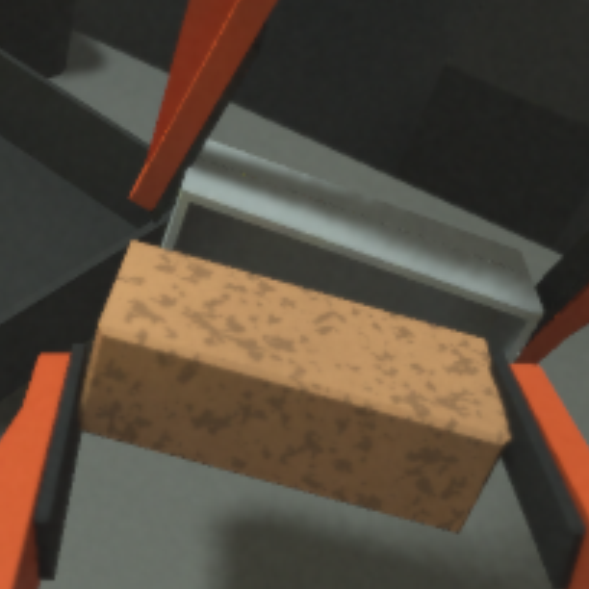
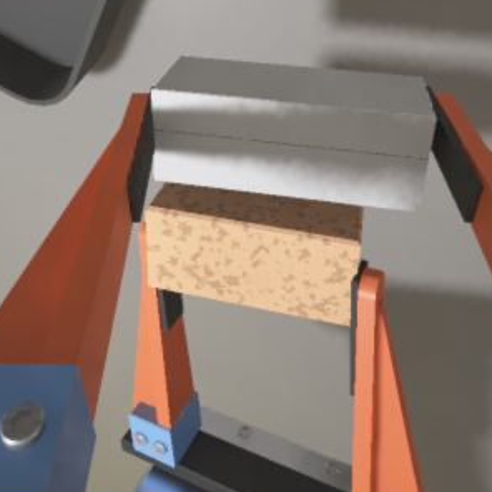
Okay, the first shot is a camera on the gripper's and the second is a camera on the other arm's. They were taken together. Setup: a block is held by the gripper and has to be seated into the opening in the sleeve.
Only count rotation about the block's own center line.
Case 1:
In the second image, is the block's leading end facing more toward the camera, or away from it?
Toward
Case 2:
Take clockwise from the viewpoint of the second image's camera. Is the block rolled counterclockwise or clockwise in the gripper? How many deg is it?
Counterclockwise, 13°
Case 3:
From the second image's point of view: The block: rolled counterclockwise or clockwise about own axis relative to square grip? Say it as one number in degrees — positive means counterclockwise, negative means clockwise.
13
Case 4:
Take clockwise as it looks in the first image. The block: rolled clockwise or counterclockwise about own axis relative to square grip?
Clockwise
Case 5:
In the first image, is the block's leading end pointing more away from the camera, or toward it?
Away
